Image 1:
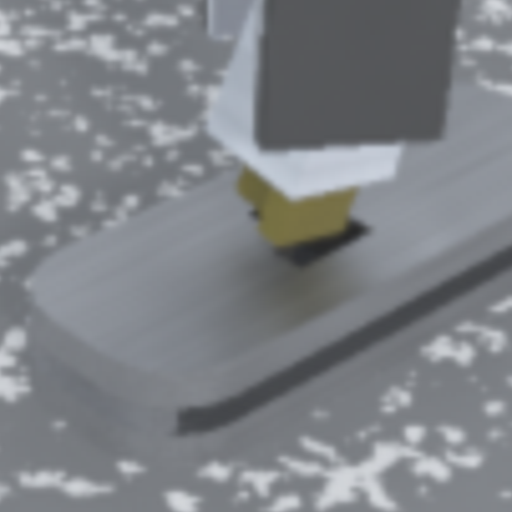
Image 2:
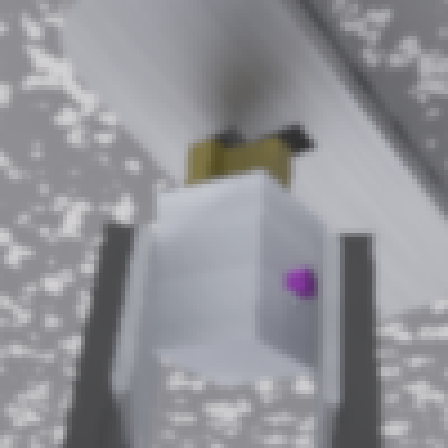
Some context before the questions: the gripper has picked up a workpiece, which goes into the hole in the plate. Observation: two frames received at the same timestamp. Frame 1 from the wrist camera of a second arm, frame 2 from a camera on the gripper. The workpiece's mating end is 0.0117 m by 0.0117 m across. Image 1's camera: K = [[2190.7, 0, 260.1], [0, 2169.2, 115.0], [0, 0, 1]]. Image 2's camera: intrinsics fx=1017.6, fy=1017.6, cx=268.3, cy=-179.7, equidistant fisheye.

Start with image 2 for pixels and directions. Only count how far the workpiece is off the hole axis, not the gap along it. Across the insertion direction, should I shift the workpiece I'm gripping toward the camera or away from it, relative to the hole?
I should shift it away from the camera.
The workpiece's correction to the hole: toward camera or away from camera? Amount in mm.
Away from camera, 3.8 mm.
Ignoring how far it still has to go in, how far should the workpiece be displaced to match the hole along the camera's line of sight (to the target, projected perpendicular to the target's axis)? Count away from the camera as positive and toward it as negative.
+3.8 mm
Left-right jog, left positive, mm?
-2.8 mm
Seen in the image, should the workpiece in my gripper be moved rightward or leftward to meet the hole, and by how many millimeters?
Rightward, 2.8 mm
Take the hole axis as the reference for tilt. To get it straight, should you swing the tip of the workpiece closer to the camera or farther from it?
farther
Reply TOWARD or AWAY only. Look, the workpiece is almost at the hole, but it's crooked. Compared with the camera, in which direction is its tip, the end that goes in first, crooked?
TOWARD
